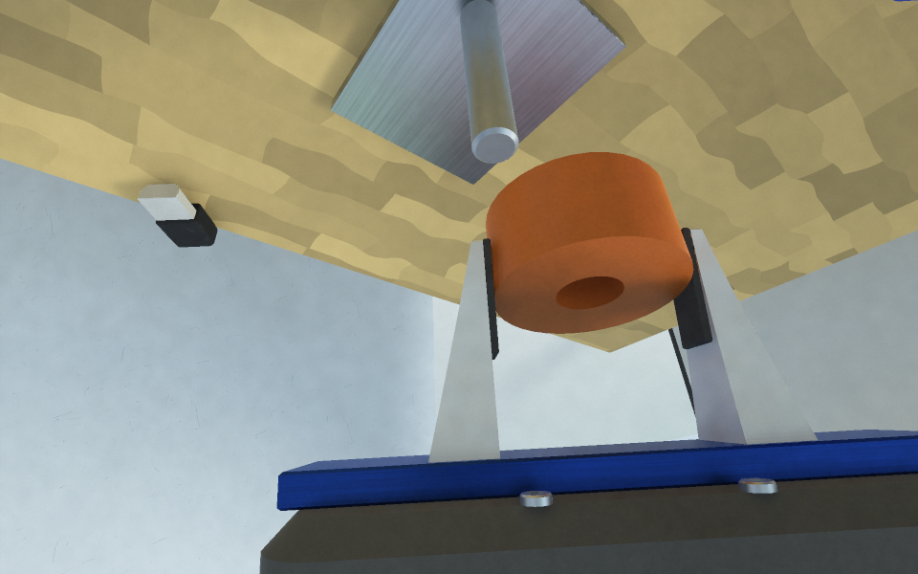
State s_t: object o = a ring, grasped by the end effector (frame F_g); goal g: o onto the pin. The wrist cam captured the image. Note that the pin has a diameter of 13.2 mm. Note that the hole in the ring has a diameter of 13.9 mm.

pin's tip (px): (495, 148)
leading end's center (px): (572, 216)
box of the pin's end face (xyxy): [476, 133, 515, 163]
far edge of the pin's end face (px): (499, 162)
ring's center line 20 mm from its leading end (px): (589, 293)
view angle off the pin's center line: 43°
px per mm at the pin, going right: 3.6
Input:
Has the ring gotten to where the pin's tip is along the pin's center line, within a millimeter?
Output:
no
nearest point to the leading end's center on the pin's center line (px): (507, 242)
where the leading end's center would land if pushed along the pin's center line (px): (550, 121)
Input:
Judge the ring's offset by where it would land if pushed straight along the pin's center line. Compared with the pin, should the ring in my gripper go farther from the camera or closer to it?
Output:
It should go farther from the camera.
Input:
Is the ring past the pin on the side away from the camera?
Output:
No
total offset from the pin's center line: 16.5 mm
